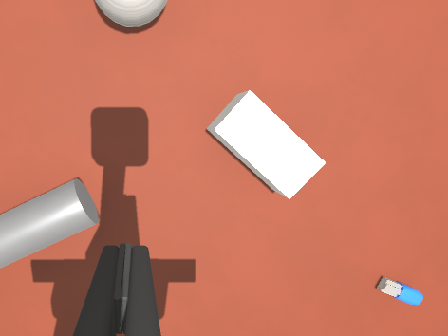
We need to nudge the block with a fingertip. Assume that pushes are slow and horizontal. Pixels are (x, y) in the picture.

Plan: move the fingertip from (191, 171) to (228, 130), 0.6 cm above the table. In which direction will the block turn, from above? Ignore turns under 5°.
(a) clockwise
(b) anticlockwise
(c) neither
a
